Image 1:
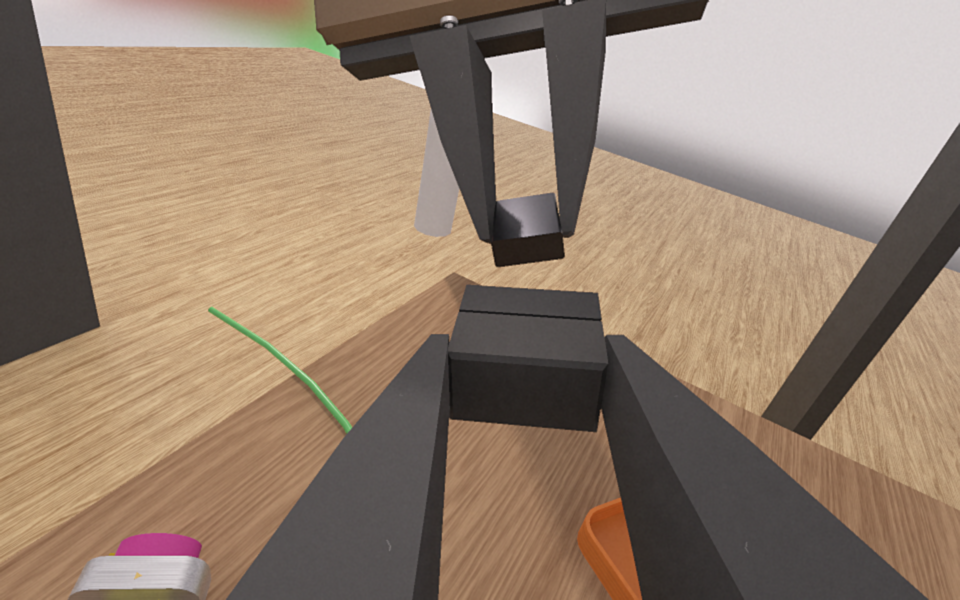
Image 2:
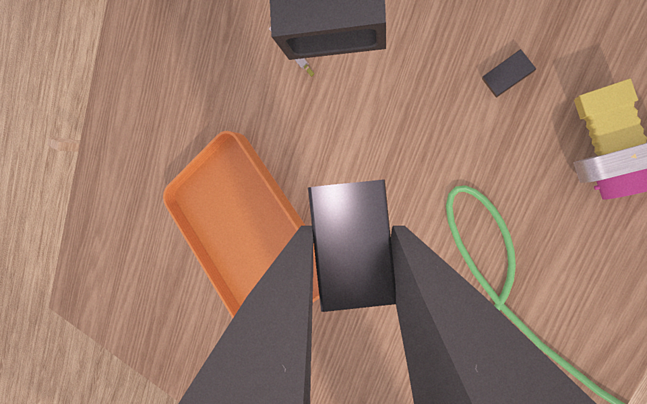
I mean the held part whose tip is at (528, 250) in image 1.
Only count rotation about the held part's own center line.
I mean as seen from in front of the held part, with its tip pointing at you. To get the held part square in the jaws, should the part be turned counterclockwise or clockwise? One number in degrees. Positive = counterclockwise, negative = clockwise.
0
